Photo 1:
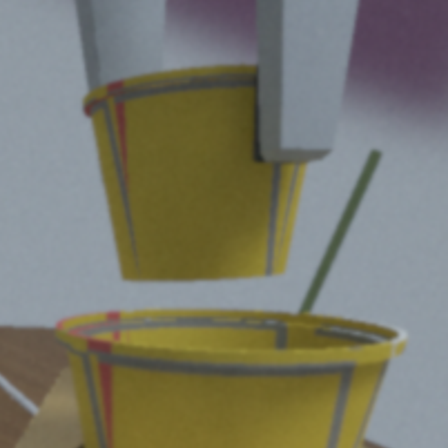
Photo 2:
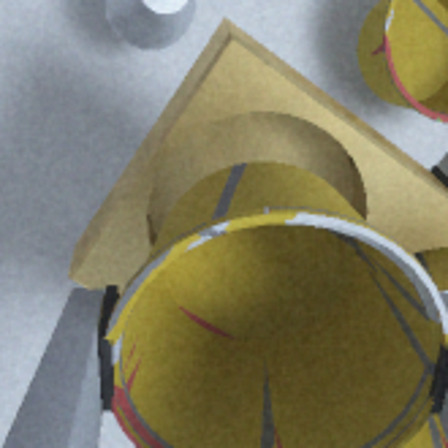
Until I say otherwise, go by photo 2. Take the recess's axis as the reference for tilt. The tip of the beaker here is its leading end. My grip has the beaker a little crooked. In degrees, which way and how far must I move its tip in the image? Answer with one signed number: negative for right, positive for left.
2.2°
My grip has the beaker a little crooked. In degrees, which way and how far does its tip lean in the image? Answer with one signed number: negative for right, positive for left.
-2.2°
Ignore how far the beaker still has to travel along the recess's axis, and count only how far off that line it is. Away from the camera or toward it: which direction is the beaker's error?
Toward the camera.
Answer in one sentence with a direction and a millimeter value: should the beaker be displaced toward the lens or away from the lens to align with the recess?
It should be displaced 4.6 mm away from the lens.
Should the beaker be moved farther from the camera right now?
Yes
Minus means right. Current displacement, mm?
1.7 mm
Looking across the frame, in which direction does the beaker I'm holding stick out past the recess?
To the left.
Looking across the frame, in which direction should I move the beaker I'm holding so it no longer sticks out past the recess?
To the right.
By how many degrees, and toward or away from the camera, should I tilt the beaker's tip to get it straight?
2.3 degrees, away from the camera.
